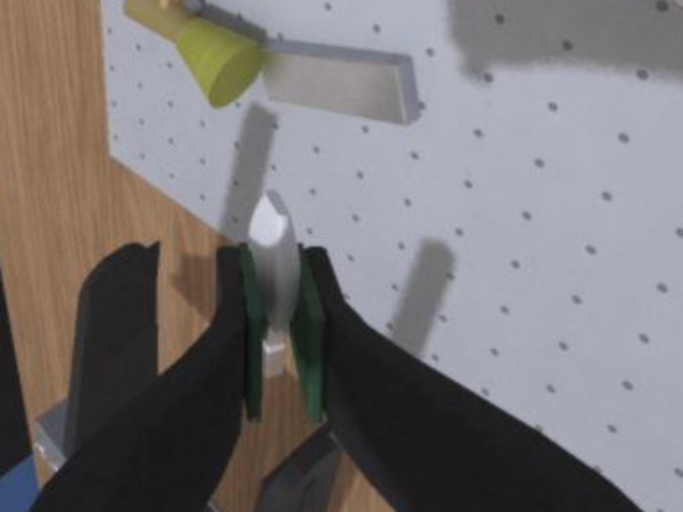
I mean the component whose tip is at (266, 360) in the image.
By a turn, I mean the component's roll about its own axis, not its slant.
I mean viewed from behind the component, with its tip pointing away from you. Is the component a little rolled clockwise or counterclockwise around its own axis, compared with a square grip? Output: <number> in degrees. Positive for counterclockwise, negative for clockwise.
18
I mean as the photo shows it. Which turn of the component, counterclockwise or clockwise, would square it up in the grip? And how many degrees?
18° clockwise
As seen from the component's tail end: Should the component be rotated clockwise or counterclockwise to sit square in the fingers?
clockwise
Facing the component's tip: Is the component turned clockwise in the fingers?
yes
